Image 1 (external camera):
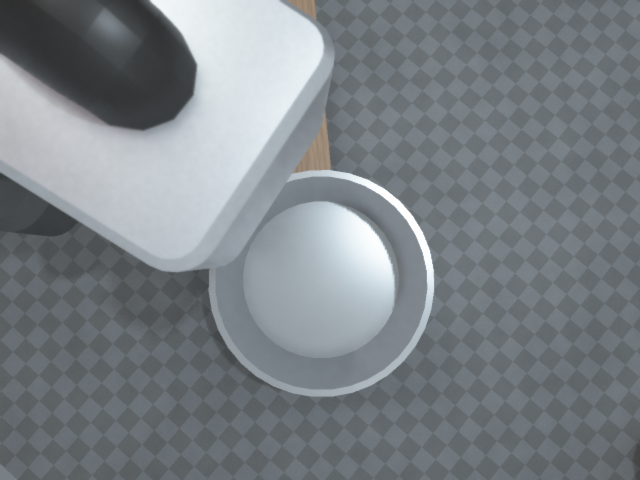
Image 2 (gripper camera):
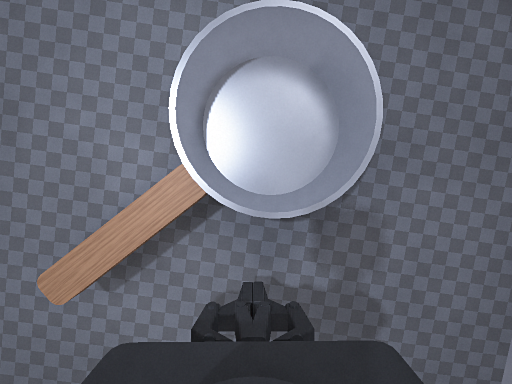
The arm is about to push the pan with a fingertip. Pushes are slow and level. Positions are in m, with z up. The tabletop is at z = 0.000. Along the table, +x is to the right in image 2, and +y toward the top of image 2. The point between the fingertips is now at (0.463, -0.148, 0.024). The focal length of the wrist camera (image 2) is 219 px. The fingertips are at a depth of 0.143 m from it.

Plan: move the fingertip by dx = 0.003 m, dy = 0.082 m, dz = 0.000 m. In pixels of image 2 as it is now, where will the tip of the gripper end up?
(257, 163)

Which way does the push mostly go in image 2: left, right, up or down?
up

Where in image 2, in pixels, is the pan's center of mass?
(260, 133)

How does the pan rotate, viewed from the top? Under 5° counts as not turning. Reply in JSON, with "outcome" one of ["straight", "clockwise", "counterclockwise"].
{"outcome": "straight"}

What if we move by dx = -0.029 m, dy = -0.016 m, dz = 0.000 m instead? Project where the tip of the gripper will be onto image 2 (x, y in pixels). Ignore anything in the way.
(208, 314)

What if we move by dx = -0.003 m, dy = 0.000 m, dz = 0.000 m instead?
(248, 290)
